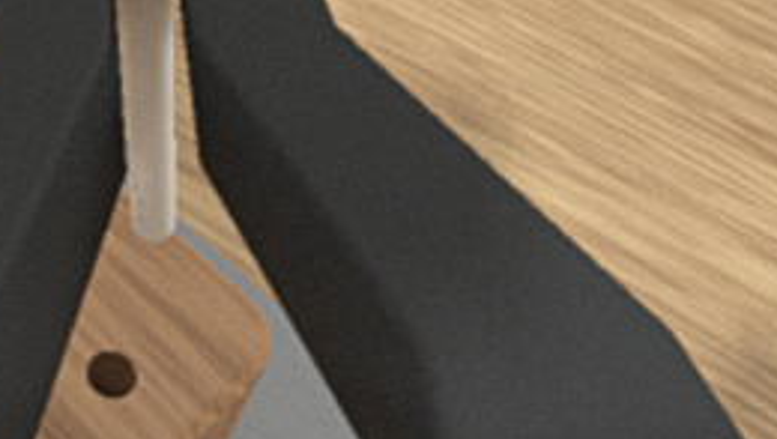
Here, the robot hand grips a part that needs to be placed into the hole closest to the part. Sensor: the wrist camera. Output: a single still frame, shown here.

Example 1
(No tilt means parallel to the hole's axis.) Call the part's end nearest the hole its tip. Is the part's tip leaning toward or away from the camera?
It's leaning away from the camera.
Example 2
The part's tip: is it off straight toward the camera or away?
Away, by 14°.
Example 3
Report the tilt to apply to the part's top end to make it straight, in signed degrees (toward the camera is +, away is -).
-14°
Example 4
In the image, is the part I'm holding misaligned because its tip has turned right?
Yes
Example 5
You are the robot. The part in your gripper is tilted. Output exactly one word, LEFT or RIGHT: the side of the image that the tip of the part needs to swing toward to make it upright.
LEFT
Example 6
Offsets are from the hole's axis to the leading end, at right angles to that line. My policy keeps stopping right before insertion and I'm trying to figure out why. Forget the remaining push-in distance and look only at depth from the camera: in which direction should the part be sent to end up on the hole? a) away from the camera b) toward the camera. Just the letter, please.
b
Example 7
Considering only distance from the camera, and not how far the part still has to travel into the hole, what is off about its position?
It is too far from the camera
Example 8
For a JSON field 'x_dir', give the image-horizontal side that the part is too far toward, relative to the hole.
left
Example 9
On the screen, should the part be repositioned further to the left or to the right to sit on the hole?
It should be repositioned further to the right.
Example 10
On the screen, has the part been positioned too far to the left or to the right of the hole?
It has been positioned too far to the left.
